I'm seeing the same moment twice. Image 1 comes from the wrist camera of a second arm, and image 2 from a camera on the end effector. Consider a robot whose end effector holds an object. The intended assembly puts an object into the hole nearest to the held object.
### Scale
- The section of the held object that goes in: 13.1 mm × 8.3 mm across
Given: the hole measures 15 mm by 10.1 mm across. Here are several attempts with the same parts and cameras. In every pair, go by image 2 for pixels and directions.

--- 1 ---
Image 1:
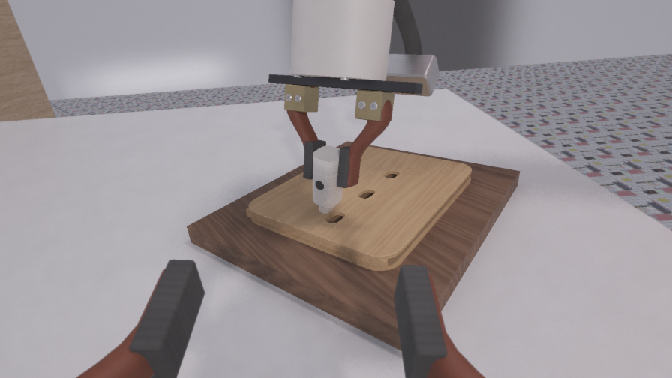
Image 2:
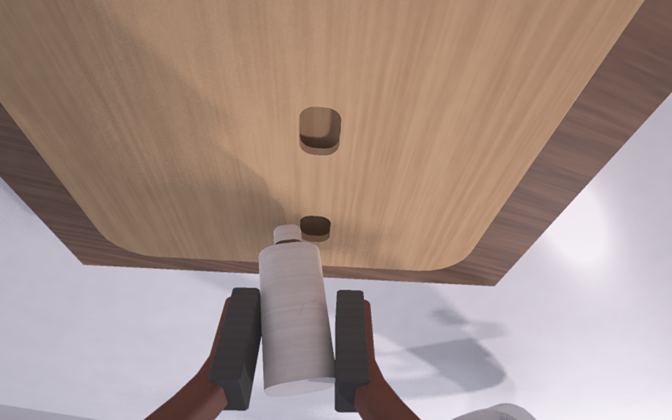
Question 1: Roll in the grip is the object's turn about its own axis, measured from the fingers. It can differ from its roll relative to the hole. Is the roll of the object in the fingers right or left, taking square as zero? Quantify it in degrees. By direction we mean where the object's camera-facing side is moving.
0°
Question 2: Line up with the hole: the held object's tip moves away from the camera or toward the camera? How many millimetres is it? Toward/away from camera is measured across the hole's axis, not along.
Away, 1.5 mm
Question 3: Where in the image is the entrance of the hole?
(314, 229)
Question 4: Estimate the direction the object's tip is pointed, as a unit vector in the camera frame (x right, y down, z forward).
[-0.15, -0.82, 0.56]
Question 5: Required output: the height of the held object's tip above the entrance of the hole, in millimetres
4.2 mm

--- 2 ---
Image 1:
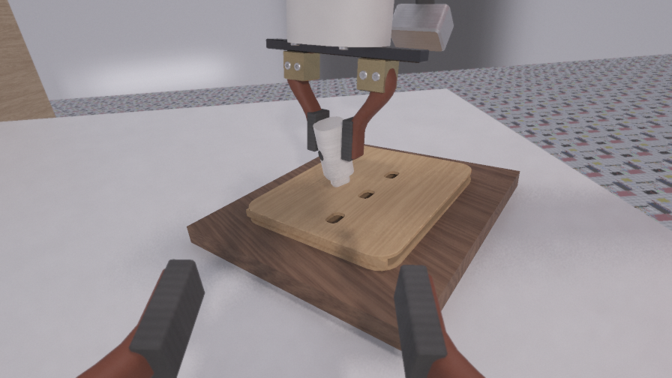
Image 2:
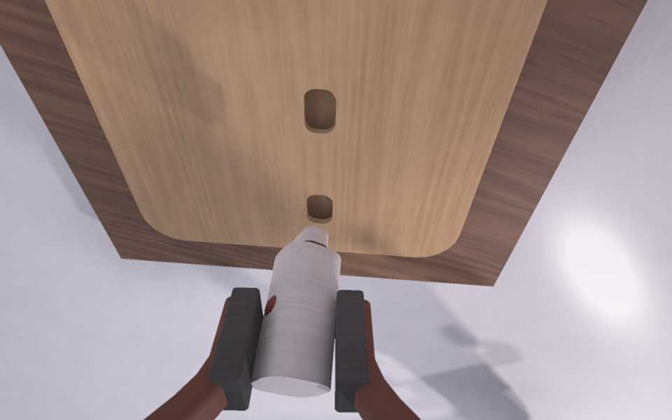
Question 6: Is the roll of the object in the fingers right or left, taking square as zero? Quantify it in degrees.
Right, 29°
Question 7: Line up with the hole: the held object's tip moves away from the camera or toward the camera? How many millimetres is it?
Away, 9.4 mm
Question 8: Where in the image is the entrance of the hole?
(319, 209)
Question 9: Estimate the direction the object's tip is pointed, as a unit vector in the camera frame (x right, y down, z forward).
[0.08, -0.79, 0.61]
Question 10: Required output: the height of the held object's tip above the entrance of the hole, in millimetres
23.4 mm
